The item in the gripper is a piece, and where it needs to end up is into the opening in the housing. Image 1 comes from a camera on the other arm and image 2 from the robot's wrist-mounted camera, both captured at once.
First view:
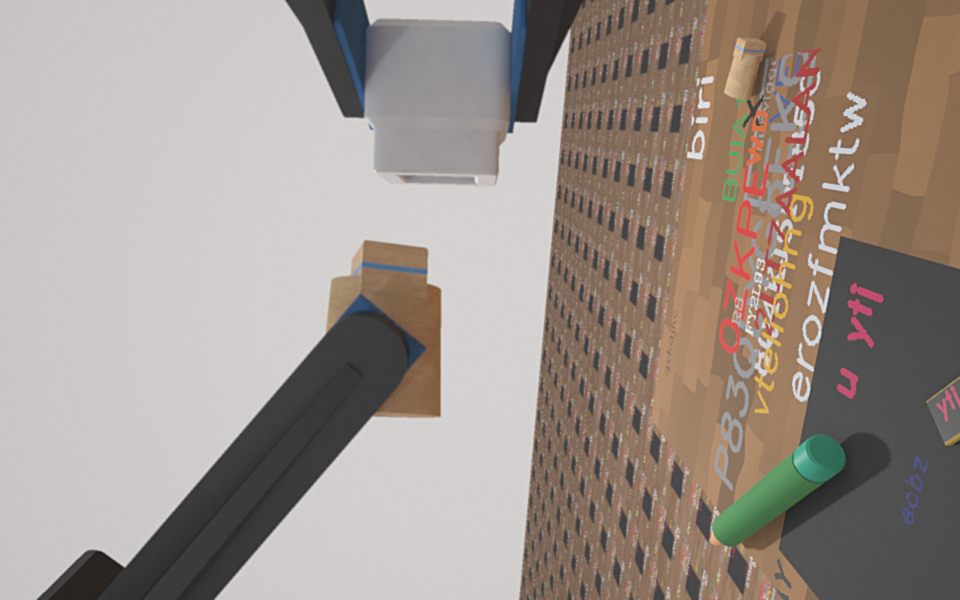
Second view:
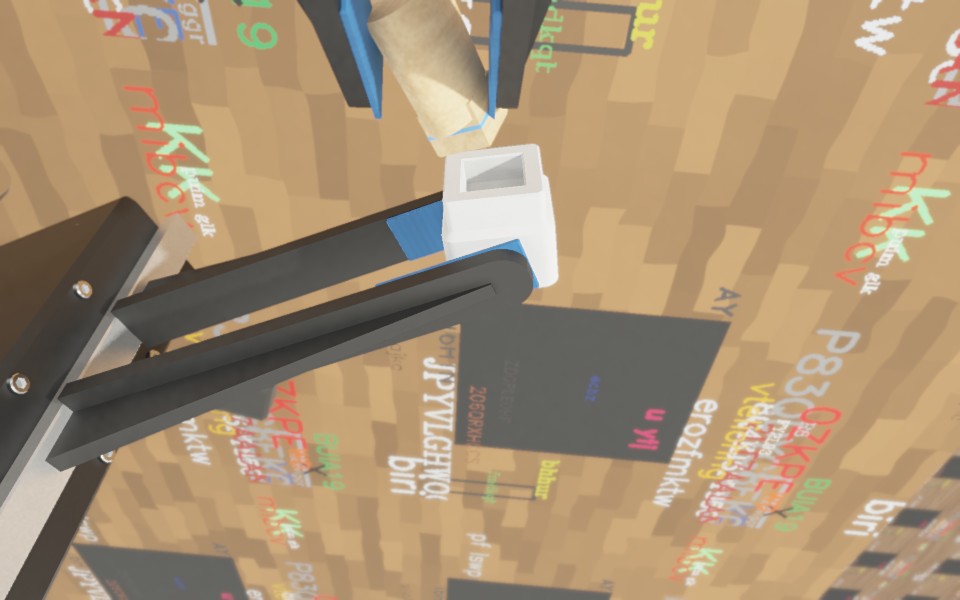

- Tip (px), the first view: [389, 252]
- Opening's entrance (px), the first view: [439, 180]
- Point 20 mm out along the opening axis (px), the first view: [436, 293]
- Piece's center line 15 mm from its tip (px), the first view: [384, 337]
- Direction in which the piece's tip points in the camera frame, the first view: [0.02, -0.97, 0.23]
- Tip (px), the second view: [474, 135]
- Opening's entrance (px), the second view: [492, 171]
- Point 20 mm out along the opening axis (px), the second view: [480, 78]
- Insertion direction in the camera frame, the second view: [0.12, 0.75, 0.65]
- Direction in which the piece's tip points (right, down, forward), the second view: [0.41, 0.69, 0.60]
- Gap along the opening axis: 12.9 mm
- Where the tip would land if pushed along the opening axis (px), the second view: [482, 194]
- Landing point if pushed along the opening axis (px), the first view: [390, 177]
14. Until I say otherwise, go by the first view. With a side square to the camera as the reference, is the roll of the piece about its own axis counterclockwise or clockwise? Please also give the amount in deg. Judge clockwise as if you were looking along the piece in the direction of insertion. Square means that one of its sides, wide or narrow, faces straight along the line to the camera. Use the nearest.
12° clockwise
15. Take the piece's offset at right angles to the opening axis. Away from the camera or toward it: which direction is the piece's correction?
Away from the camera.
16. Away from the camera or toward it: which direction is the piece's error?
Toward the camera.
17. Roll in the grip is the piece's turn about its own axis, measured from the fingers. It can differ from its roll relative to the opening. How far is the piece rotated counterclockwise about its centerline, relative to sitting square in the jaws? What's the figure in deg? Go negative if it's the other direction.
-20
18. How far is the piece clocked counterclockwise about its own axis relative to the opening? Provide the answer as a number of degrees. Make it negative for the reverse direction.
-20
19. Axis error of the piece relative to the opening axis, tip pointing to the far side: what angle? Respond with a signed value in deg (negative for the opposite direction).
17
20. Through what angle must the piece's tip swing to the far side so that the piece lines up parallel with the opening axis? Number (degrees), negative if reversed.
-17
